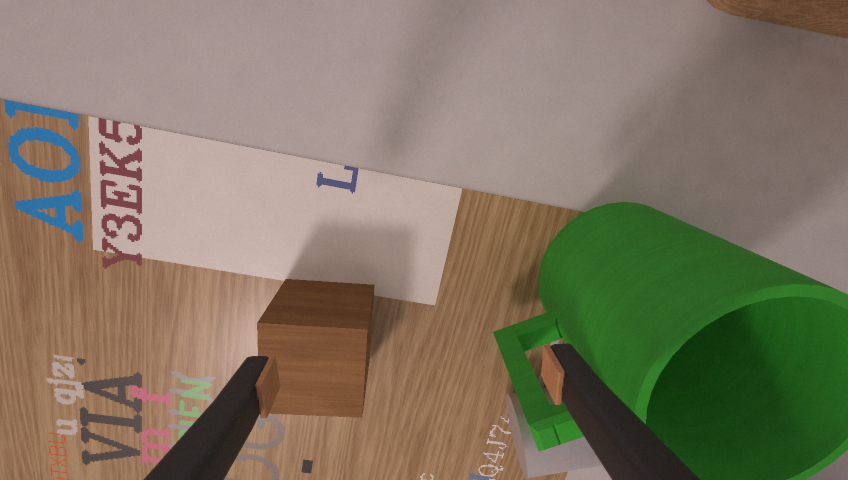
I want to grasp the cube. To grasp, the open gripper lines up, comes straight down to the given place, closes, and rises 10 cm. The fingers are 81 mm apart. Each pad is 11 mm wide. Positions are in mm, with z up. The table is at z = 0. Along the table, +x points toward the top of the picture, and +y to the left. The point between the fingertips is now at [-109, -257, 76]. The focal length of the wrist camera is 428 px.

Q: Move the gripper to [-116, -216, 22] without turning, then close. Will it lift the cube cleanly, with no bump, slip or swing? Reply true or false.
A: true

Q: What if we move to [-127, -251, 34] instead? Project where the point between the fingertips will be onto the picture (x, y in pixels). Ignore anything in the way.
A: [394, 343]

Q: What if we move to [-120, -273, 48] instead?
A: [451, 345]

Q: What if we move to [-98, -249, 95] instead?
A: [379, 376]

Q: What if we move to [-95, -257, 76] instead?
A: [411, 324]

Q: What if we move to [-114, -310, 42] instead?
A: [544, 323]

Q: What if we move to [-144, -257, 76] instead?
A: [412, 456]

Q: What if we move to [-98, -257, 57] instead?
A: [410, 307]
